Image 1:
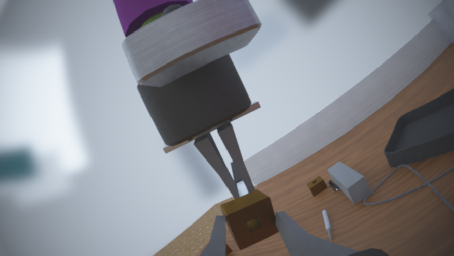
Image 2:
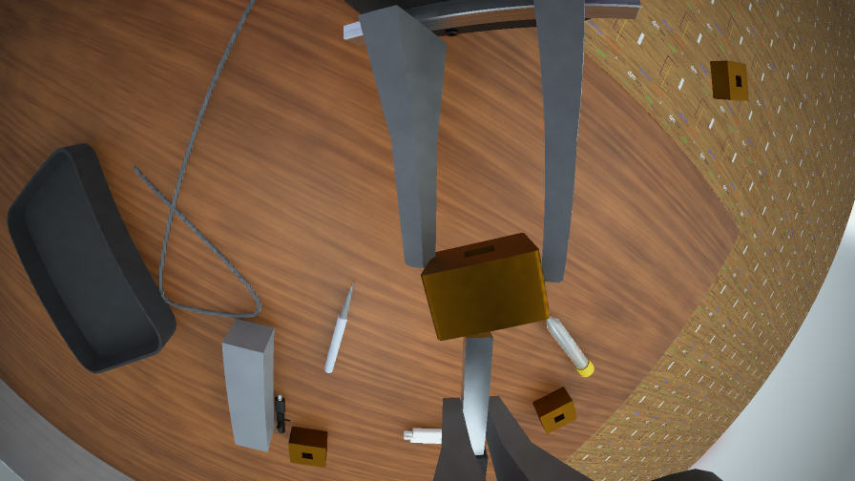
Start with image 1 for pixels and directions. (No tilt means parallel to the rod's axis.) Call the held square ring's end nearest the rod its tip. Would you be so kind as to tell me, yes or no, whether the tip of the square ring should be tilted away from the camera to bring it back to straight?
No

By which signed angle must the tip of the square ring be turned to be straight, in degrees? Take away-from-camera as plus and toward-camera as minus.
-4°

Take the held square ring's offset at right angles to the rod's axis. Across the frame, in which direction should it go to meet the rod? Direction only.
right

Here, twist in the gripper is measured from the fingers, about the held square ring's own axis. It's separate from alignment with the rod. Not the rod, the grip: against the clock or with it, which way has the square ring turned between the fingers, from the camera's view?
against

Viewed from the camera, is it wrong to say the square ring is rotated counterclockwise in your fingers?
No

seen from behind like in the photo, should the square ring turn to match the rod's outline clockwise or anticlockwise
anticlockwise

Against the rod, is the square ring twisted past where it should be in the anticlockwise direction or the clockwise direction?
clockwise

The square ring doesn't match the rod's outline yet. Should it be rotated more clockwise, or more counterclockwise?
It should be rotated more counterclockwise.

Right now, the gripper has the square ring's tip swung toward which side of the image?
Left

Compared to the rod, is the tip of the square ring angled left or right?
Left.

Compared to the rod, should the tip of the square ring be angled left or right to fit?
Right.
